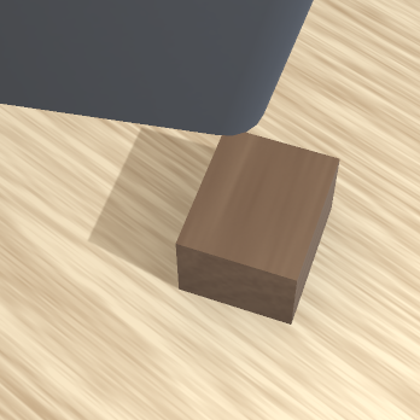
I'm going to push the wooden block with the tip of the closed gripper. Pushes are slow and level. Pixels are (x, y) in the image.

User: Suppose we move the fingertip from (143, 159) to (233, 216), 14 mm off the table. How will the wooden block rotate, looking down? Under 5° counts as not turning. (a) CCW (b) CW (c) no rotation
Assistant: c
